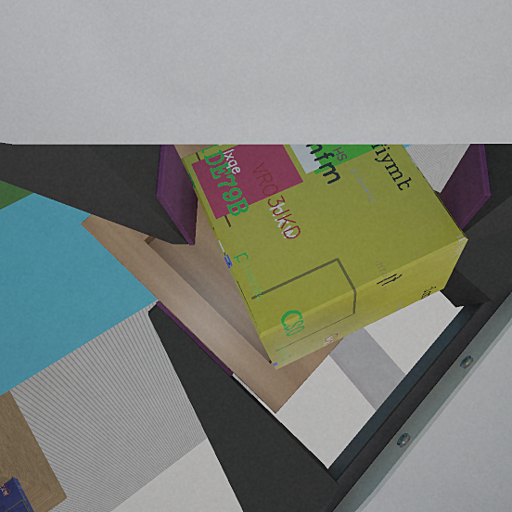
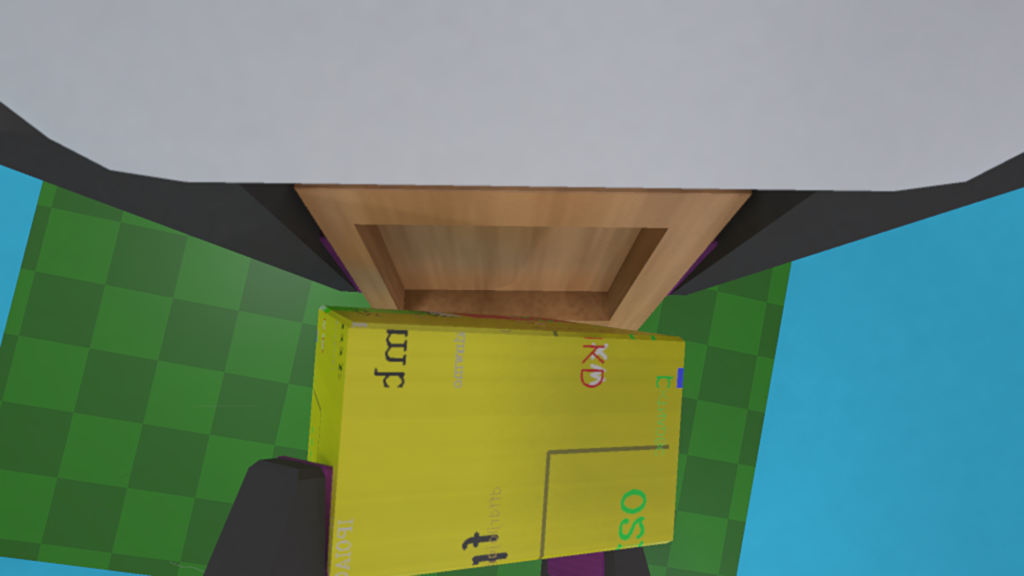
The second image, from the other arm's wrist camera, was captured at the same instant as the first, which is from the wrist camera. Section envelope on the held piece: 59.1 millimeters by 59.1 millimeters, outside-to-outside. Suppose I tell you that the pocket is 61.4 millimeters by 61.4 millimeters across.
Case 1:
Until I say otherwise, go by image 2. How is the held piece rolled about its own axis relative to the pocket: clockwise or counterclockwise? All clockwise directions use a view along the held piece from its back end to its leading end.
clockwise

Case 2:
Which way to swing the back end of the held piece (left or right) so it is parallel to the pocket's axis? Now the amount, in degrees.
right, 3°

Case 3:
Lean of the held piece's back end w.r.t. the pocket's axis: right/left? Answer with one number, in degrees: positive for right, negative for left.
-3

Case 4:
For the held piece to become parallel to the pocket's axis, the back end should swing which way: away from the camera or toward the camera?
toward

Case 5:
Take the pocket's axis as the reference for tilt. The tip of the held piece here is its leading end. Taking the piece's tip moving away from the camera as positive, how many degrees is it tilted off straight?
-20°

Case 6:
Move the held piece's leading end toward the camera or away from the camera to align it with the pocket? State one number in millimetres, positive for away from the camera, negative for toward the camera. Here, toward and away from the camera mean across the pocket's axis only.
+16.1

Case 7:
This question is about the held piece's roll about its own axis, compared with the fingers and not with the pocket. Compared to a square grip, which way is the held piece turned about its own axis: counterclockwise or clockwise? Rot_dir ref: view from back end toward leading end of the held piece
counterclockwise

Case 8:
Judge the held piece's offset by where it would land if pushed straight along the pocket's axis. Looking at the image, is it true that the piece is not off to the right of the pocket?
Yes

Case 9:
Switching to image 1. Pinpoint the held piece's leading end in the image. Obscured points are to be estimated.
[320, 252]

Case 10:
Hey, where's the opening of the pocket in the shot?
[268, 240]

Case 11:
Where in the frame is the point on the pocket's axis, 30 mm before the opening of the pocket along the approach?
[277, 223]

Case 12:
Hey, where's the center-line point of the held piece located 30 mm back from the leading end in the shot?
[317, 208]

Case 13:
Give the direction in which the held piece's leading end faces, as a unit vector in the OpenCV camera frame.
[0.05, 0.44, 0.90]

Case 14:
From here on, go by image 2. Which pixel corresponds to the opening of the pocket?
[508, 282]

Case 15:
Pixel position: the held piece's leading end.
[477, 318]

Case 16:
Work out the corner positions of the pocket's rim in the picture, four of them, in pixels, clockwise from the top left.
[353, 224], [668, 228], [609, 321], [402, 319]

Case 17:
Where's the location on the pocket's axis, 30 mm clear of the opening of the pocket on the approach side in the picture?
[508, 406]

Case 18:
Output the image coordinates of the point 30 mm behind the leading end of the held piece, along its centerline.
[467, 462]

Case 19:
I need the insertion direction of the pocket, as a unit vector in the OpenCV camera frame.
[0.01, -0.93, 0.36]

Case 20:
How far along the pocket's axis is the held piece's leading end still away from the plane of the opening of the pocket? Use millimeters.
14.4 mm

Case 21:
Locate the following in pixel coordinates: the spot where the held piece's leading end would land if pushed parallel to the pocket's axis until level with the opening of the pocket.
[478, 255]

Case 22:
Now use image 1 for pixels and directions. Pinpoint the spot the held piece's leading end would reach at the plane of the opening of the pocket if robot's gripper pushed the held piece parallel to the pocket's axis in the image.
[313, 258]

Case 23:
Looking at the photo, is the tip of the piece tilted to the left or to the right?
To the right.
